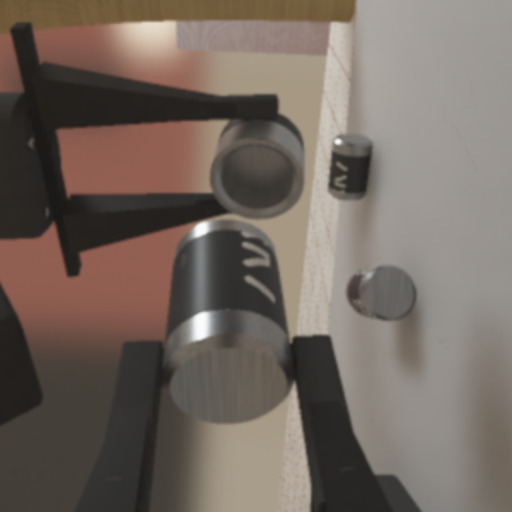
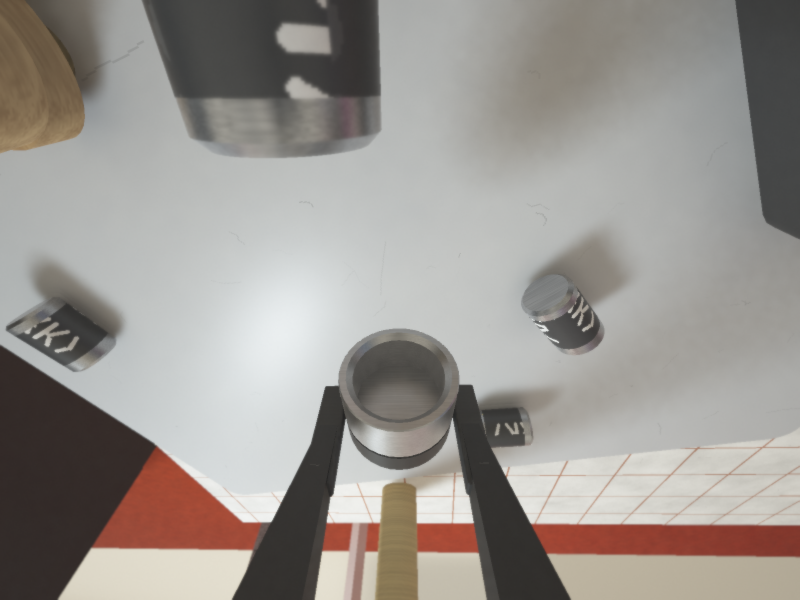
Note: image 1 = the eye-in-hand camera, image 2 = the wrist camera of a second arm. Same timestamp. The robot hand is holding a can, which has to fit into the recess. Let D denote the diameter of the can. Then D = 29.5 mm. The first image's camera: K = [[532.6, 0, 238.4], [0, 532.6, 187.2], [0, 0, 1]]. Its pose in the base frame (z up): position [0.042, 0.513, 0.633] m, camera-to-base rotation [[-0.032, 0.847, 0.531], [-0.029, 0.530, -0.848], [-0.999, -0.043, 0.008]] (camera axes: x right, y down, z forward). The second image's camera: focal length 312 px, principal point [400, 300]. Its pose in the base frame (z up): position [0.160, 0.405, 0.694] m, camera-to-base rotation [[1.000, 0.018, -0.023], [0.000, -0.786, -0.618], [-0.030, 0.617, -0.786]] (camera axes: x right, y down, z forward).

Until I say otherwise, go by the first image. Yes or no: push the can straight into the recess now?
No. Tilt the can's tail end 8° to the left, pivoting on its leading end. Move the can 6.3 mm to the right and 16.6 mm further from the camera. Then slide it straight in.

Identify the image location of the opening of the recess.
[256, 181]

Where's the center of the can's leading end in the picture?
[225, 256]

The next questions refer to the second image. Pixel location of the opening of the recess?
[398, 372]

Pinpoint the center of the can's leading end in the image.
[294, 143]

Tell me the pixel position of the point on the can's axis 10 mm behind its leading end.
[281, 69]

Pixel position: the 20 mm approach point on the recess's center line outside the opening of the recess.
[398, 331]

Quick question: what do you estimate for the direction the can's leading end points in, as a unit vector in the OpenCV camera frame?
[0.00, 0.83, 0.56]

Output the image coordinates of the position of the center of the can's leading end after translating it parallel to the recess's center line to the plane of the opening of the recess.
[345, 383]

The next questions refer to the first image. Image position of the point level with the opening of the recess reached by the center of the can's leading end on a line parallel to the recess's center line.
[246, 144]

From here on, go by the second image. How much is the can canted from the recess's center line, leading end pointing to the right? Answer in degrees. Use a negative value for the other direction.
-1
